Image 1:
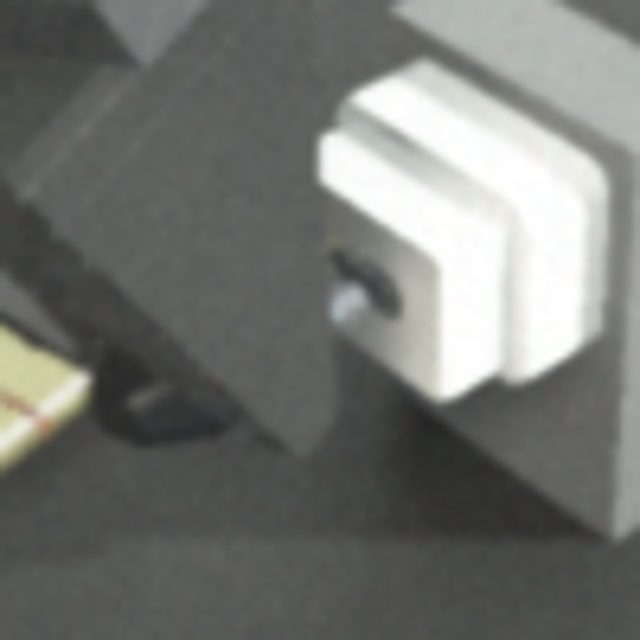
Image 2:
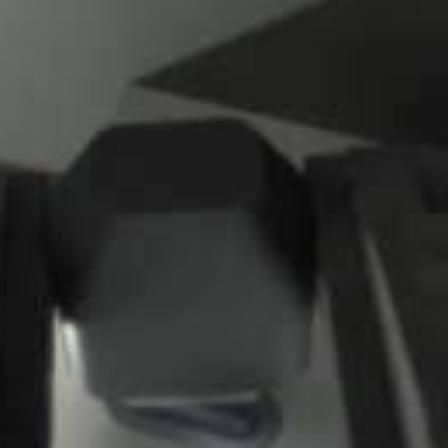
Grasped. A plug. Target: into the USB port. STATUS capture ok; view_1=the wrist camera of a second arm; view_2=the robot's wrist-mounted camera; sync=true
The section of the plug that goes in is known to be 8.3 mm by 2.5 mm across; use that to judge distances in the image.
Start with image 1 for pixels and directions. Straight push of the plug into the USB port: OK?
Not yet. Twist the plug 20.8° clockwise, as seen from its tail end. Then guide it straight in.

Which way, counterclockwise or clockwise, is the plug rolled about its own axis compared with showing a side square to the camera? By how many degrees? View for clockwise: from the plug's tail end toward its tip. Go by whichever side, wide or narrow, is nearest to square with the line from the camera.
Unclear from this view: somewhere between 32.0° clockwise and 1.0° clockwise. A closer look or another angle would help.
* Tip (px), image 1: (340, 291)
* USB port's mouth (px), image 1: (362, 278)
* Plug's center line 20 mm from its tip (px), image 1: (154, 393)
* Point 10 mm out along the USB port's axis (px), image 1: (273, 327)
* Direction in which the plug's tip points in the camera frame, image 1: [0.79, -0.47, 0.38]
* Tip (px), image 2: (190, 386)
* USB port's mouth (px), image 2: (191, 405)
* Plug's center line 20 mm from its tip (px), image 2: (178, 210)
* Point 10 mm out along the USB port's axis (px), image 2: (183, 330)
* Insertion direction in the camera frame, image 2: [0.12, 0.54, 0.83]
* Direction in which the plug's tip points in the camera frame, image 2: [0.10, 0.55, 0.83]
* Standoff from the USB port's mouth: 2.5 mm
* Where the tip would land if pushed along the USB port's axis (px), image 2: (192, 404)
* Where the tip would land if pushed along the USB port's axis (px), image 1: (362, 279)
